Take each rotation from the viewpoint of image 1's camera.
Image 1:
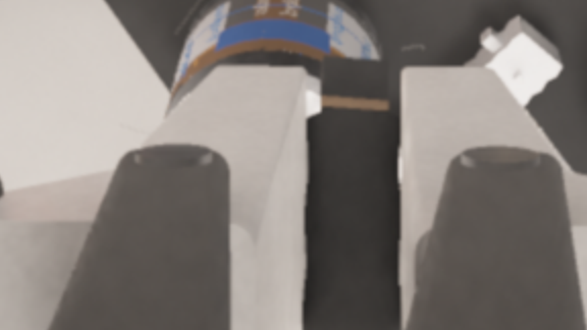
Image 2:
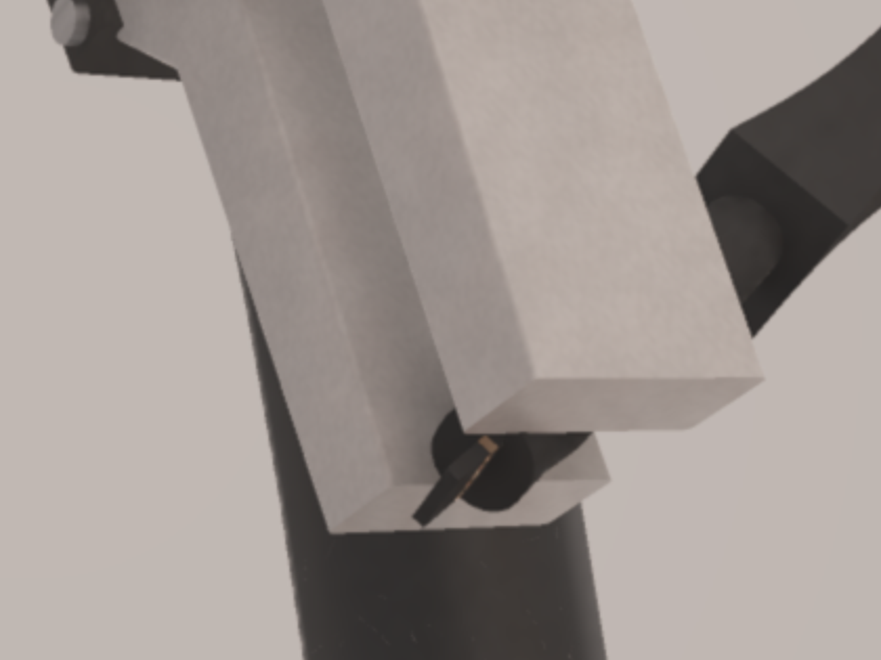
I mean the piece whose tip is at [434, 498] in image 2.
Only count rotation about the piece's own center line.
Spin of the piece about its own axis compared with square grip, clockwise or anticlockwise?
Clockwise

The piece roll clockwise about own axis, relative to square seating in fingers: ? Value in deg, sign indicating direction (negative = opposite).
+12
